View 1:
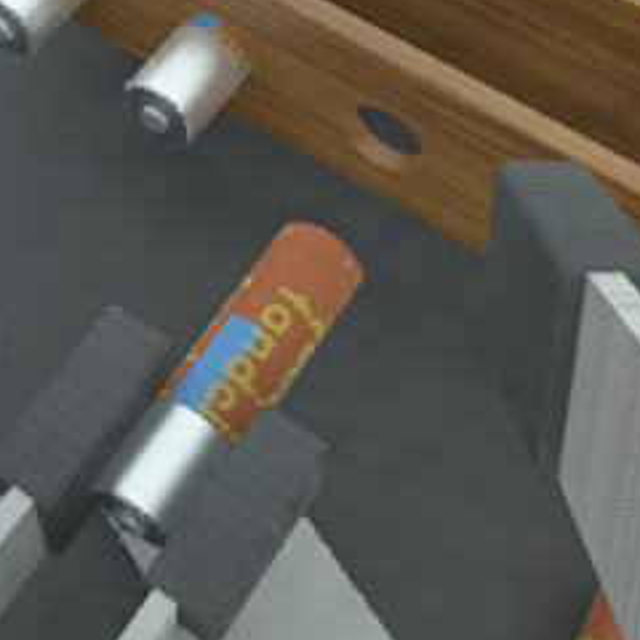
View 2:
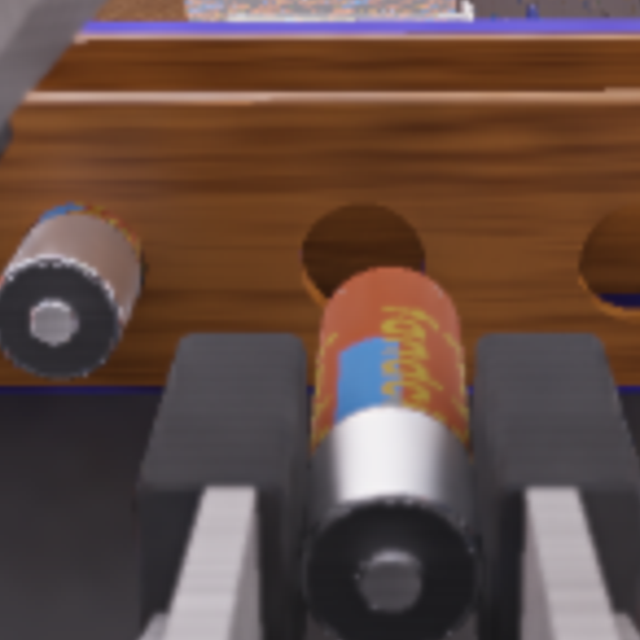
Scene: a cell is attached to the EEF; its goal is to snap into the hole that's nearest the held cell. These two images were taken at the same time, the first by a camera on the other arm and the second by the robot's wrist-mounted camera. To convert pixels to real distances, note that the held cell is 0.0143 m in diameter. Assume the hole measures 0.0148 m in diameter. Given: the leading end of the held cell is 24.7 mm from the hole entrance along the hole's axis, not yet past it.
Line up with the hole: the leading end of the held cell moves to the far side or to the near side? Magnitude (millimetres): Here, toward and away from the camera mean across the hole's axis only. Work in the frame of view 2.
1.5 mm to the far side

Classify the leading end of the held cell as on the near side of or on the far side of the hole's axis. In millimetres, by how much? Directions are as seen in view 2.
1.5 mm to the near side

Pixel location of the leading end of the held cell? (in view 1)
[322, 253]

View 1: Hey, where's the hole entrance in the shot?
[382, 139]

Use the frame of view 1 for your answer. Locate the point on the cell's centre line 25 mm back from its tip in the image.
[233, 378]

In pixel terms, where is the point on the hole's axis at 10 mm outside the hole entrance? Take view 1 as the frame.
[352, 181]

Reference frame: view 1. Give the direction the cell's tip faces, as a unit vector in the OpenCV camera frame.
[0.57, -0.69, 0.44]

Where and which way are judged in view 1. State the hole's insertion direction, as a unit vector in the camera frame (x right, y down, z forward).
[0.57, -0.69, 0.44]

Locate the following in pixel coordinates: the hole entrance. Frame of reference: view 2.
[362, 263]

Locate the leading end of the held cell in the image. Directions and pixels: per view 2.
[390, 331]

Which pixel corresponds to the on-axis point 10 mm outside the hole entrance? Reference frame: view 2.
[361, 293]

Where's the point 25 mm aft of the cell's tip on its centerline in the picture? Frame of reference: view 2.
[390, 435]

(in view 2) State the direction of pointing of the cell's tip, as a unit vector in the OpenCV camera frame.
[0.00, -0.39, 0.92]

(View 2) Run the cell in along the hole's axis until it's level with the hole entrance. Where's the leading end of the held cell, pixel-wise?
[390, 252]

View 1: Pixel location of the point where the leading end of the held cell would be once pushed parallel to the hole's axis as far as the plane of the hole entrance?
[401, 144]
